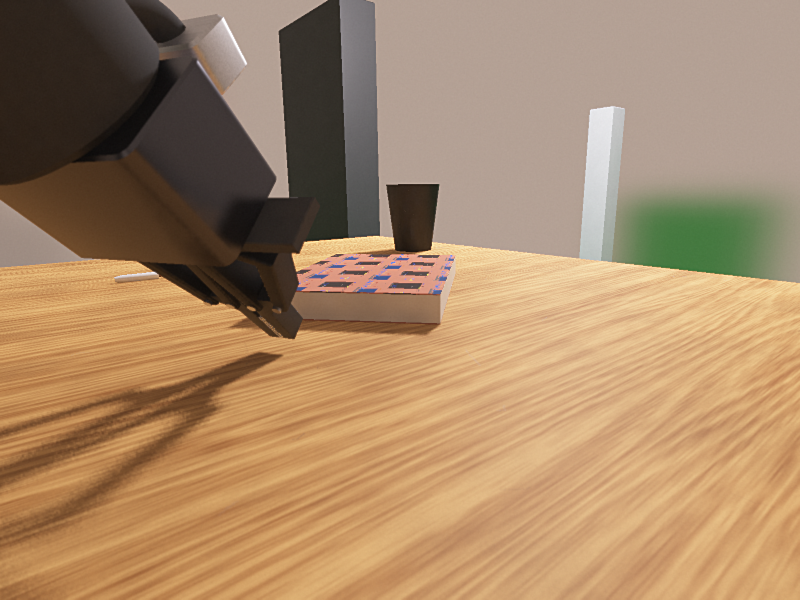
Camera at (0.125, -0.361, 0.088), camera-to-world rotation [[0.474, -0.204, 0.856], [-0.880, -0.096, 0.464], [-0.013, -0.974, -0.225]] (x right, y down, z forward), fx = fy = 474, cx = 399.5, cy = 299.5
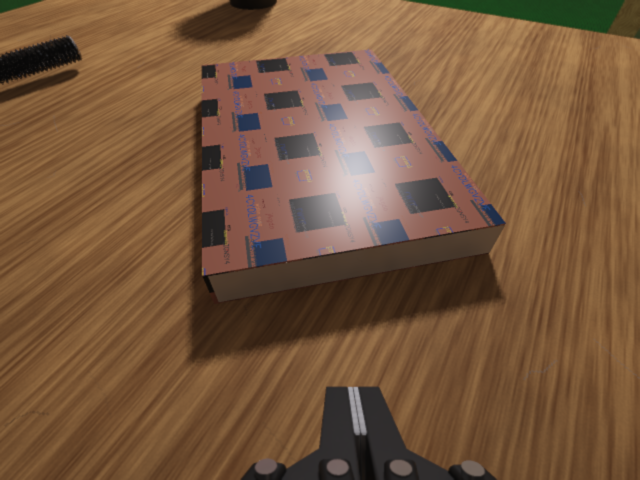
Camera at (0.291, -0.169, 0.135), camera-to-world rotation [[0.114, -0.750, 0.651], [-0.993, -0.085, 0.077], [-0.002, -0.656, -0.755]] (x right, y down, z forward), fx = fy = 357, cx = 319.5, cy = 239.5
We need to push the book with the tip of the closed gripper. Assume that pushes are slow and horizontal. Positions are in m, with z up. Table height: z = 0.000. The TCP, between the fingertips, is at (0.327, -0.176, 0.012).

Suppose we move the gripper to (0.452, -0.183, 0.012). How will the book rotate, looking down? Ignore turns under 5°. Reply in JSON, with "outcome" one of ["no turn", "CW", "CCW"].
{"outcome": "CCW"}

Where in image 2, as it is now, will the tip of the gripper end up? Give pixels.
(378, 169)

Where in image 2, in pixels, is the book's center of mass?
(315, 139)

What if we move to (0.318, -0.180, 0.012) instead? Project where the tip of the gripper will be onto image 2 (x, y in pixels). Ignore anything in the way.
(365, 437)

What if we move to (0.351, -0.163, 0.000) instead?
(323, 346)
